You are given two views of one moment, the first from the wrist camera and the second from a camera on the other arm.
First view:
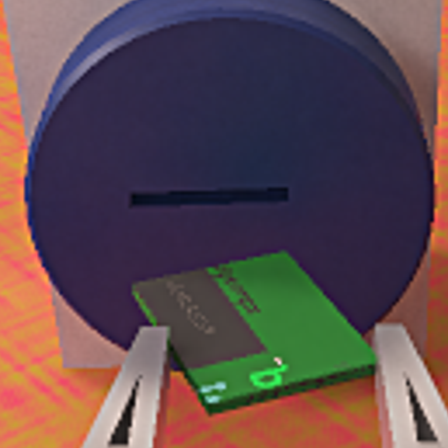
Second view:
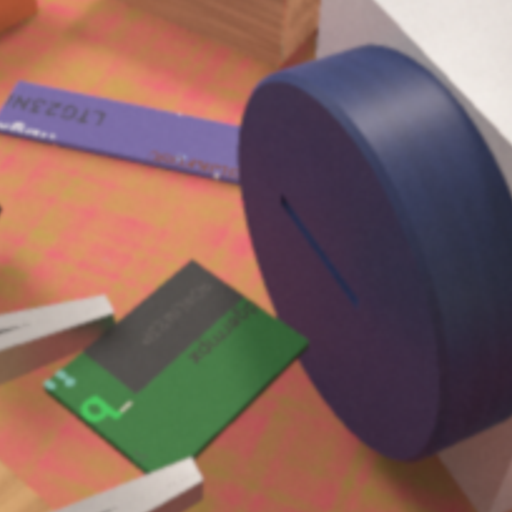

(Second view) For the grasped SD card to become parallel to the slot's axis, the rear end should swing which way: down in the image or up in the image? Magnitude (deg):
18.3° up
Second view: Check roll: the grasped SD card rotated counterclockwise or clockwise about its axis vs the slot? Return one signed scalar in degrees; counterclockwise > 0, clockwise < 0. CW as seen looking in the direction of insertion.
-1.6
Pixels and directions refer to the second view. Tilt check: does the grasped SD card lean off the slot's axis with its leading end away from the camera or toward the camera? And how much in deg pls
13.1° away
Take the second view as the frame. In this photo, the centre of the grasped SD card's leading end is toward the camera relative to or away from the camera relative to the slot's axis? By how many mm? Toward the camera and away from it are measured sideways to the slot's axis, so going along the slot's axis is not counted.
5 mm away
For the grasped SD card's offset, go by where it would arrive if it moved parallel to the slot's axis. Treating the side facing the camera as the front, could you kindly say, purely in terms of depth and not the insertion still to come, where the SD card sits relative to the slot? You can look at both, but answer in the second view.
Behind it
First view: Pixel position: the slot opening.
x=209, y=197
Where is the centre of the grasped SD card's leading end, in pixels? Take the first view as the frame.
x=210, y=272
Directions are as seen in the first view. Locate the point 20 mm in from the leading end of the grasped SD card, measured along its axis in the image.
x=261, y=340
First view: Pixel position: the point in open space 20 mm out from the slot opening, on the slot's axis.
x=203, y=262
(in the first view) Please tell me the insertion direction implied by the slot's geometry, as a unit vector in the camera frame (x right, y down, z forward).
[0.01, -0.58, 0.81]
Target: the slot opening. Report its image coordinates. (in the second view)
x=317, y=249
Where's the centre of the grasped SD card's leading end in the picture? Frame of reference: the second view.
x=249, y=302
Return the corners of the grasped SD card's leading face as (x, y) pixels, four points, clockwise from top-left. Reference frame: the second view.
x=192, y=257, x=310, y=340, x=308, y=348, x=192, y=266
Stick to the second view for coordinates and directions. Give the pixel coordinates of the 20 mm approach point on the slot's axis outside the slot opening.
x=200, y=293
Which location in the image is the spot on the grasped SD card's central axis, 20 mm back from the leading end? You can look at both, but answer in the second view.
x=160, y=383
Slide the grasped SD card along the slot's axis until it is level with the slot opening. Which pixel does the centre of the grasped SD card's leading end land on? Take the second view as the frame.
x=315, y=276
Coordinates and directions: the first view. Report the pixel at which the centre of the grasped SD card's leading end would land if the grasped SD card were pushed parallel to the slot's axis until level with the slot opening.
x=213, y=234
